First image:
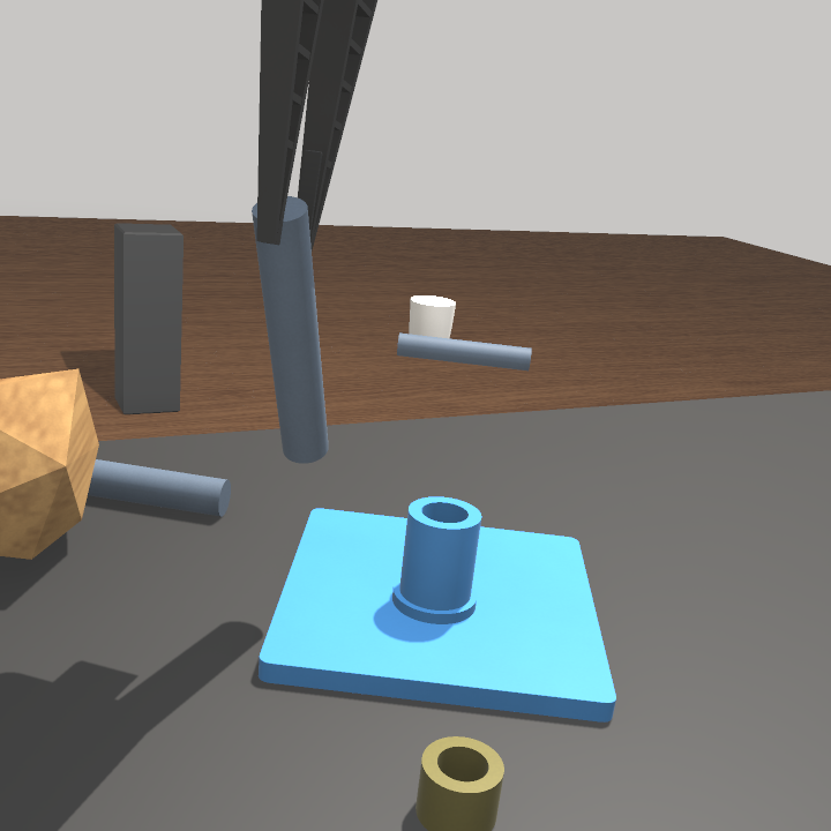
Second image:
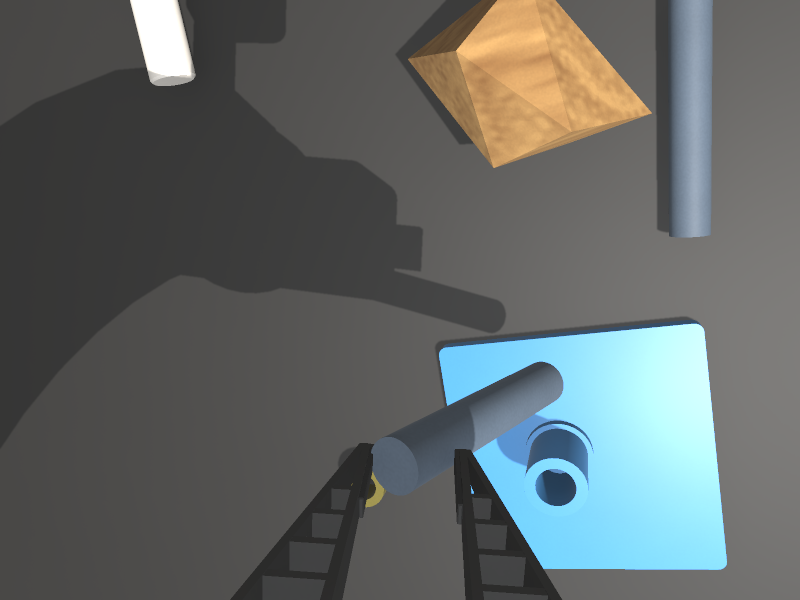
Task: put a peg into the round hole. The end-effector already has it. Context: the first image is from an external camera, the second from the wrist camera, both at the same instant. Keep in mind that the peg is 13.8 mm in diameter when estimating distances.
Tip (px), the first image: (305, 448)
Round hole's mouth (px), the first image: (445, 512)
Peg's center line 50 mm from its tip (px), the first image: (290, 309)
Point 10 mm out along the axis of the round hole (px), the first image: (448, 482)
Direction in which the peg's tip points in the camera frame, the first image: [0.01, 0.77, 0.64]
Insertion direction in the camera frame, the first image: [-0.10, 0.94, 0.33]
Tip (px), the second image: (543, 382)
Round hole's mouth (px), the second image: (555, 487)
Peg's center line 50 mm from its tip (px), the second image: (462, 427)
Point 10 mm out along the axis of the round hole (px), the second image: (554, 501)
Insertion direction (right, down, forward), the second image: [0.27, -0.20, 0.94]
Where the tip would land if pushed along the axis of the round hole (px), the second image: (546, 369)
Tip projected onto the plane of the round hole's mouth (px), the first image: (302, 492)
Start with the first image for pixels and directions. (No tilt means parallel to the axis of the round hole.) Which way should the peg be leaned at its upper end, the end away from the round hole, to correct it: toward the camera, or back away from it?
Back away from it
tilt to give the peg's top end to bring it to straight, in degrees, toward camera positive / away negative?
-21°
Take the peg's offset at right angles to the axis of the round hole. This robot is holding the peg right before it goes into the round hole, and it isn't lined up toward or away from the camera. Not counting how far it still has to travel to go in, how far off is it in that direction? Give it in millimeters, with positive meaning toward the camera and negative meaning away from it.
-4.7 mm
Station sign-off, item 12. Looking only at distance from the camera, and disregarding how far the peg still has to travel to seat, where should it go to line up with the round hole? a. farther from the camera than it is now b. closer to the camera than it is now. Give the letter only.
b
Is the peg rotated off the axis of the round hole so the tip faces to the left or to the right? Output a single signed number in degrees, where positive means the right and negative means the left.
6
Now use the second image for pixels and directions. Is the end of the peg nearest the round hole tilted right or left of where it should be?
right
